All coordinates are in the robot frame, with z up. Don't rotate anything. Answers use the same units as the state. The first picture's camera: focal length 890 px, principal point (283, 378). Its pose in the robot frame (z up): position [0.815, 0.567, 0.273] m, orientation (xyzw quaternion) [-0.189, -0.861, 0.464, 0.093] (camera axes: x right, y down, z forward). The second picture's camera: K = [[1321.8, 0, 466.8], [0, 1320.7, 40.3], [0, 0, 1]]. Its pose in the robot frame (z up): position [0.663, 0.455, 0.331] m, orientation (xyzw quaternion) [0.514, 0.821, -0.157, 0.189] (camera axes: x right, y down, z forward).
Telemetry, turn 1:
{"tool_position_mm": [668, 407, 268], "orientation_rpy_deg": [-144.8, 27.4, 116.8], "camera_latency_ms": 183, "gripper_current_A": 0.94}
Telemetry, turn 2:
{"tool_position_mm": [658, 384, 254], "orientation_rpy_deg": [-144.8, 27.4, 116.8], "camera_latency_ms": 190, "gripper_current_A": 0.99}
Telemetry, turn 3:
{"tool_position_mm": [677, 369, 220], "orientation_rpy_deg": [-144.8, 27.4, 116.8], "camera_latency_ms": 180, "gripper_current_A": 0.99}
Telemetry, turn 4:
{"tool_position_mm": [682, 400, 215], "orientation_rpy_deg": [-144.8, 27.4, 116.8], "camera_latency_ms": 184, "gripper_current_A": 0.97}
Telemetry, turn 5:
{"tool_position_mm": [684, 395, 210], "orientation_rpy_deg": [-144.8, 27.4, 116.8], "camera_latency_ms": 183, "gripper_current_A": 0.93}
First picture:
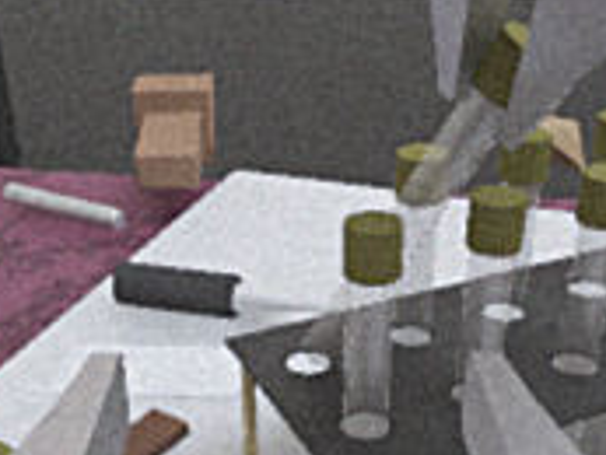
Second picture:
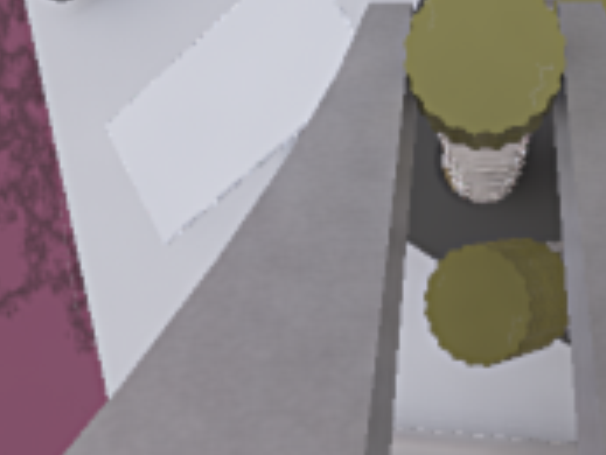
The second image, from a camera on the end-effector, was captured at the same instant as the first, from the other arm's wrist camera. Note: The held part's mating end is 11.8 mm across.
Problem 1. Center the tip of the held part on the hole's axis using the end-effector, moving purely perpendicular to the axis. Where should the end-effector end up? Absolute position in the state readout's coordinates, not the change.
[685, 391, 210]

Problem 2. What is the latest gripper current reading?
0.93 A

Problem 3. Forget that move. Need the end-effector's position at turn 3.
[677, 369, 220]
